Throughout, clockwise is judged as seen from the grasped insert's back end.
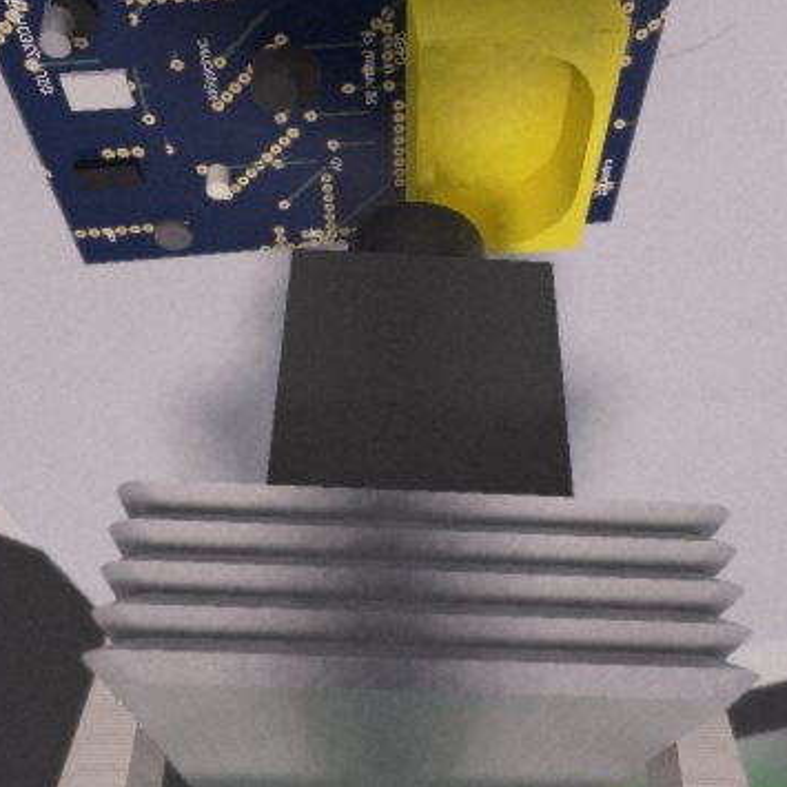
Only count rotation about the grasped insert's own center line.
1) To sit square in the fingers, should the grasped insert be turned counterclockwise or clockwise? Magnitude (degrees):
Counterclockwise, 3 deg

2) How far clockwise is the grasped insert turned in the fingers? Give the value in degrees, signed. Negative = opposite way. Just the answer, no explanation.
3
